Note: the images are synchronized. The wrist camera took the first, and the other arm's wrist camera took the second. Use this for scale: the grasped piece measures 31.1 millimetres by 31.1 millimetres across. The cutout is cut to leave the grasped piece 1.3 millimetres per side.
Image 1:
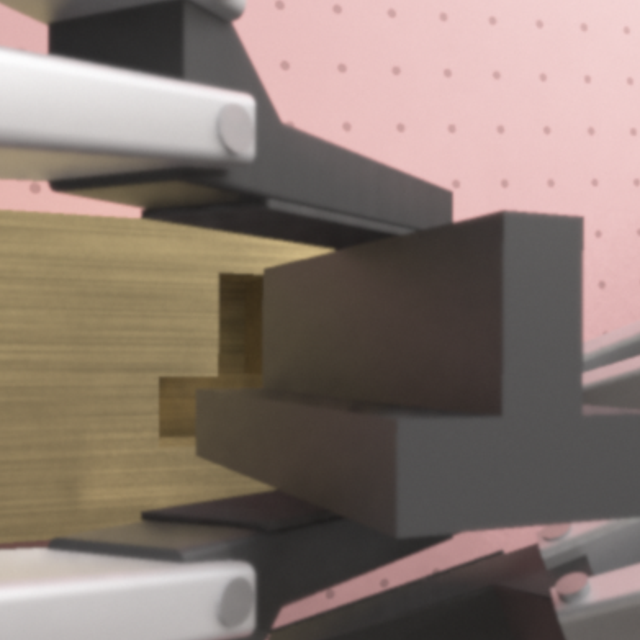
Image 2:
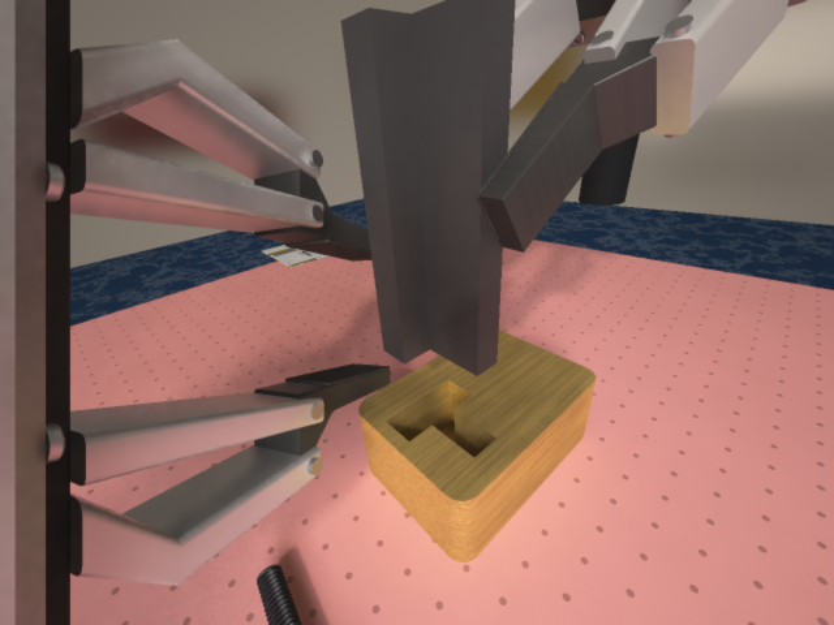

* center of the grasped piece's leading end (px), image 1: (289, 360)
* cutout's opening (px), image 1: (248, 359)
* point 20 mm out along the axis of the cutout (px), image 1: (276, 360)
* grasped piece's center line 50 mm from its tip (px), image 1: (401, 364)
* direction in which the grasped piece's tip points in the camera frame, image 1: [-0.49, -0.01, 0.87]
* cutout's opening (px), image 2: (449, 421)
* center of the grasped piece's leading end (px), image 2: (449, 349)
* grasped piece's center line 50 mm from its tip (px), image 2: (445, 191)
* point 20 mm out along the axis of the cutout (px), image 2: (448, 378)
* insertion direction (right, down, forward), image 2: [0.06, 0.88, 0.47]
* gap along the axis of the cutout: 31.5 mm
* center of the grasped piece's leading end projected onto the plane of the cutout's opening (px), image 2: (451, 420)
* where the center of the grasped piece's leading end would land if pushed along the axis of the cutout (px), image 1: (243, 359)

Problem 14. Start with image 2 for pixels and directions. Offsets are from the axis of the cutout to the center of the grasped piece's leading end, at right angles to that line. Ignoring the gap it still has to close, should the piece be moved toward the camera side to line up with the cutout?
Yes

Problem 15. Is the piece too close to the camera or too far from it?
Too far

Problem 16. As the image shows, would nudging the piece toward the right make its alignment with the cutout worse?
Yes

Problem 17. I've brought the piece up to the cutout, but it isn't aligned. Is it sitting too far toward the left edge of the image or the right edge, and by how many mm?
The right edge, 0.7 mm

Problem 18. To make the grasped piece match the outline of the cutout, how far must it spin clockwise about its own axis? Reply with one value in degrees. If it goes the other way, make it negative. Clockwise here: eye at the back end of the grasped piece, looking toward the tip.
0
